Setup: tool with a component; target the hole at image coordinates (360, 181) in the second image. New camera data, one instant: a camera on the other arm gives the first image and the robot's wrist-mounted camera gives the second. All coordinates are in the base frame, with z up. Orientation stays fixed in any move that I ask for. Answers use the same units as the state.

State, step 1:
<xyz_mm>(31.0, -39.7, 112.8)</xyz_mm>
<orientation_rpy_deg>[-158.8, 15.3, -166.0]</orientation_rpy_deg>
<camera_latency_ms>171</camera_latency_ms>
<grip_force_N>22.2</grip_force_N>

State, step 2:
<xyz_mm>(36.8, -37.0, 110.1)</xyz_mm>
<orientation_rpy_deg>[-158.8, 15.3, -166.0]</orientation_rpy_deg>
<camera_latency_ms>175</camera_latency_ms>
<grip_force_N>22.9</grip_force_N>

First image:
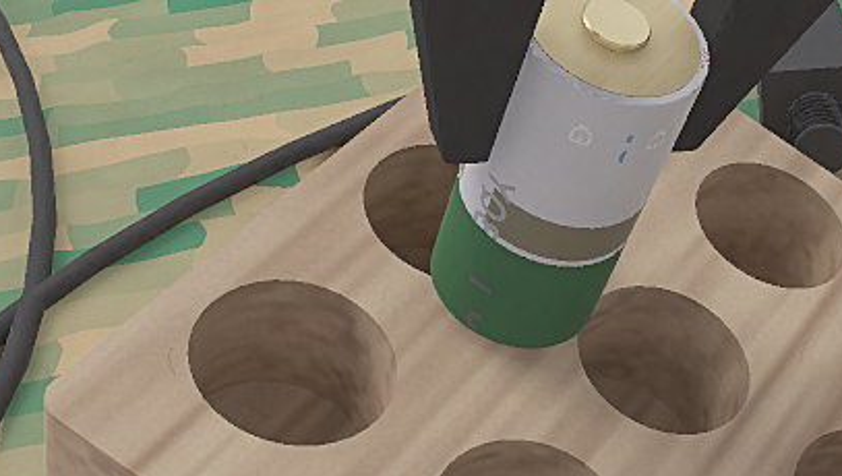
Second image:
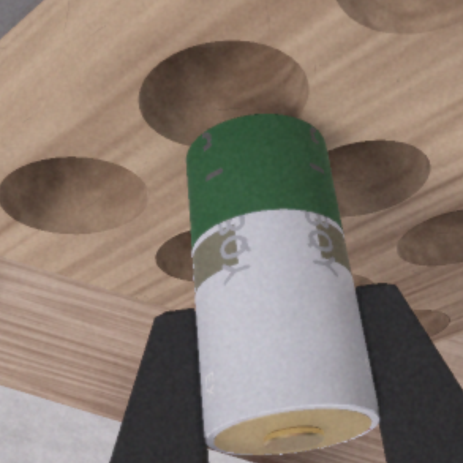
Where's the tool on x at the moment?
36.8 mm
